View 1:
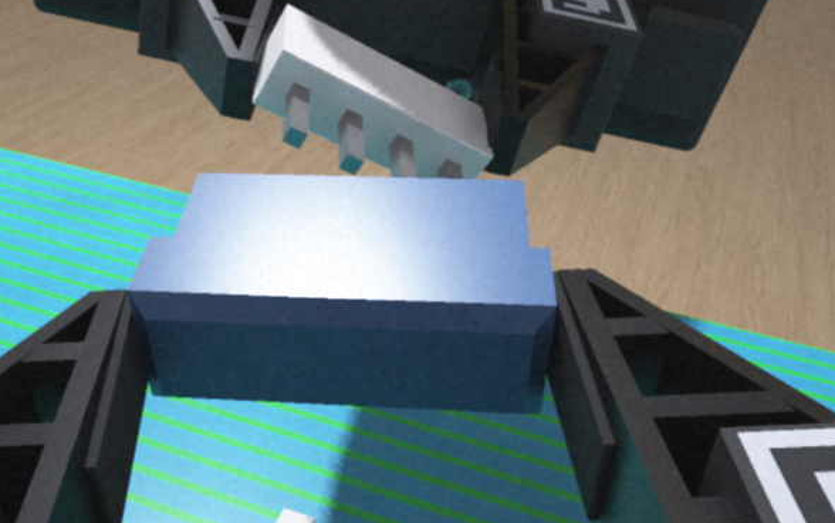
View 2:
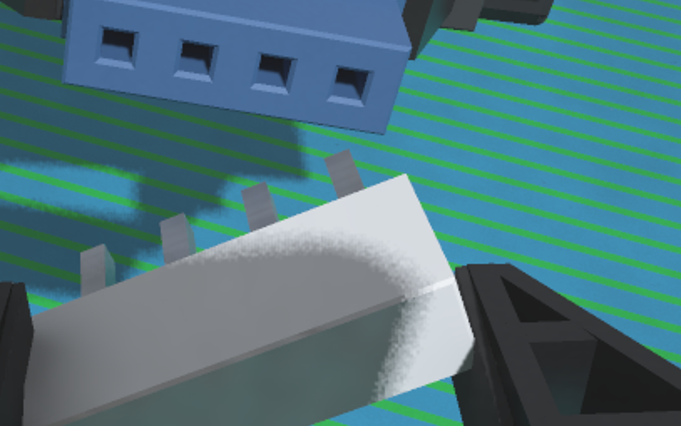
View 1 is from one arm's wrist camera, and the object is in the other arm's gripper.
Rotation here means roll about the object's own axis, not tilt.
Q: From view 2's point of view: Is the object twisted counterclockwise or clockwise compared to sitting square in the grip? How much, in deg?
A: counterclockwise, 19°
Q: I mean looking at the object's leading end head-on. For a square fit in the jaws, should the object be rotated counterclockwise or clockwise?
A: counterclockwise
